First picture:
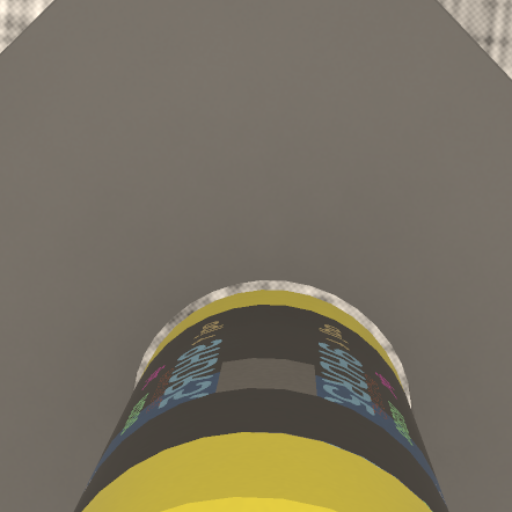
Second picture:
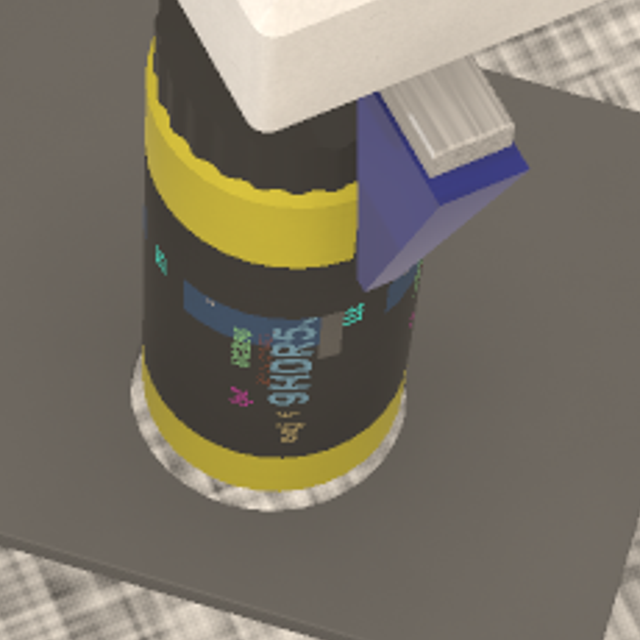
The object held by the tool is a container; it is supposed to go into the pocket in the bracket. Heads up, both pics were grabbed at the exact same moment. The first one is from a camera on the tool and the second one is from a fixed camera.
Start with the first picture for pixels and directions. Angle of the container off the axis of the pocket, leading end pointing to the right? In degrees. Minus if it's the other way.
0
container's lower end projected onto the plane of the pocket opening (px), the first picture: [270, 418]
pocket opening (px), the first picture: [270, 421]
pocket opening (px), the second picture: [269, 386]
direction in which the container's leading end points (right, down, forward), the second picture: [-0.05, 0.44, 0.90]

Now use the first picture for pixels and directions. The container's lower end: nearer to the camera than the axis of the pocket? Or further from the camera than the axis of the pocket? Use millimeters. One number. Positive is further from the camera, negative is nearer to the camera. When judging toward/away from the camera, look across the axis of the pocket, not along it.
-1
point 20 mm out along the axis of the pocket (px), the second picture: [273, 331]
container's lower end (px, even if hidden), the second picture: [272, 380]
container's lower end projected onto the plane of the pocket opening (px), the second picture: [272, 385]
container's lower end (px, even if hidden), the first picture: [270, 421]
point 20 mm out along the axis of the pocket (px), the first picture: [268, 460]
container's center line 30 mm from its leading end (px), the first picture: [267, 484]
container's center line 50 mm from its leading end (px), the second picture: [284, 234]

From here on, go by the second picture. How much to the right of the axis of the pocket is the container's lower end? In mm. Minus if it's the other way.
1
